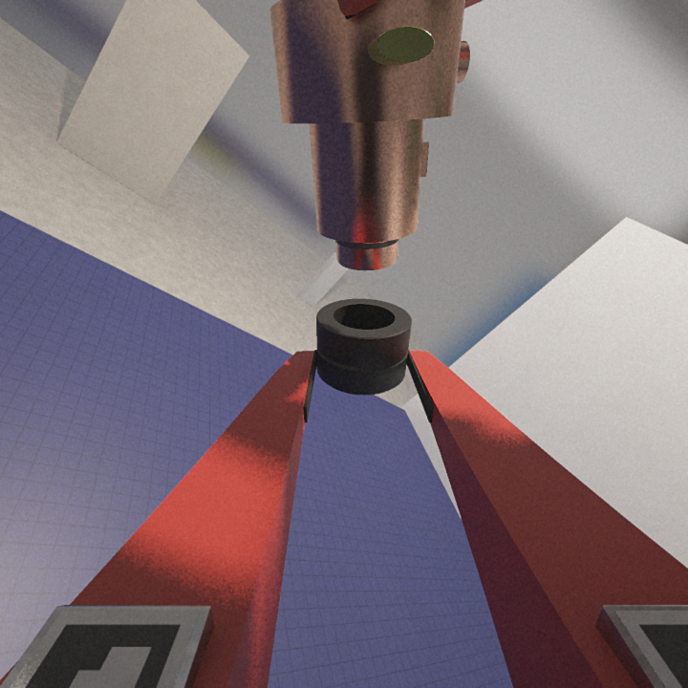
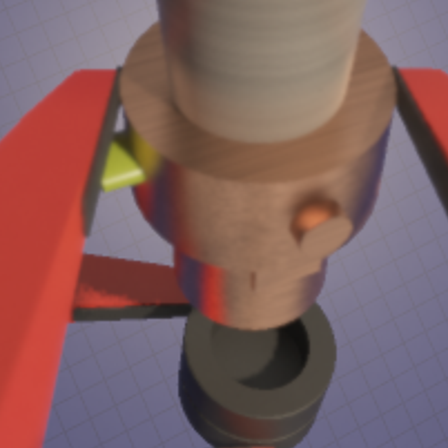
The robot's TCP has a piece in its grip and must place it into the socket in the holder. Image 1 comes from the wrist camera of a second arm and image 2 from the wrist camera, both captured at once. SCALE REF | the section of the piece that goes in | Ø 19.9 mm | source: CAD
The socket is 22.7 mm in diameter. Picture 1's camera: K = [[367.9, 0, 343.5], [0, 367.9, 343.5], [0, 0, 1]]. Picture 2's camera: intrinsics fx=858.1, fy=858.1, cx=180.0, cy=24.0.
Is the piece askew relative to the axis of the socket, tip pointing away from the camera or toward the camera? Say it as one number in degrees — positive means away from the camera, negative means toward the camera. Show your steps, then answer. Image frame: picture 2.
If it were straight, the piece would be seen about 31° from end-on
It's seen about 33° from end-on
Its back end leans 33 - 31 = 2° away from the camera, so its tip points toward the camera
=> -2

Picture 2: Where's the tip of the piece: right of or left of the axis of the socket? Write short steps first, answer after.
Tip at (248, 289), socket at (260, 340)
Gap along the axis ≈ 22.4 mm
Pushed straight in, it lands at (237, 341)
Its miss has a component of 22.3 px left
Scale that way ≈ 4.47 px/mm
Offset = 22.3 / 4.47 = 5.0 mm
=> left

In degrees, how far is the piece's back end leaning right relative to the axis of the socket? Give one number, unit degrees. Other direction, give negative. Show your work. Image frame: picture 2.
Tip at (248, 289)
50 mm back along its center line: (254, 123)
If it were straight, that would be at (281, 135)
The difference has a component of 29.5 px left
At about 5.91 px/mm, that's 29.5 / 5.91 = 5.0 mm
Its back end leans asin(5.0 / 50) = 6° that way, so its tip points right
=> -6

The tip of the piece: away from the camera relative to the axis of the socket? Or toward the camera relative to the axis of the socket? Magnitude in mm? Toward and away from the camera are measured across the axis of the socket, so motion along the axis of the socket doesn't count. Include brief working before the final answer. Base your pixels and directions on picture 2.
Picture 2: tip at (248, 289), socket at (260, 340)
Picture 1: tip at (367, 259), socket at (364, 315)
Let g be the gap along the axis, d the offset away from picture 2's camera, and s the offset to the right in picture 2
s ≈ -5.0 mm
In picture 2 it looks 8.9 mm out along the axis: 0.47 g + 0.88 d + 0.02 s = 8.9
In picture 1 it looks 18.3 mm out along the axis: 0.91 g + 0.14 d + 0.38 s = 18.3
Solving: g = 22.5 mm, d = -1.8 mm
=> toward, 1.8 mm
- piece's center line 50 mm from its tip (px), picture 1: (366, 67)
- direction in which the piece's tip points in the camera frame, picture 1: [0.04, 0.84, 0.55]
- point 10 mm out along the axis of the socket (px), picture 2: (265, 318)
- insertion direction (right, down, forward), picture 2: [-0.06, 0.73, 0.68]
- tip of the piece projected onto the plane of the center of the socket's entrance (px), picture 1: (363, 321)

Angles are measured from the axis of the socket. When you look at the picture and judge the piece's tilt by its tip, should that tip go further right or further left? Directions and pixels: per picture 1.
The tip should go further left.

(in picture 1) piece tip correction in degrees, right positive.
-3
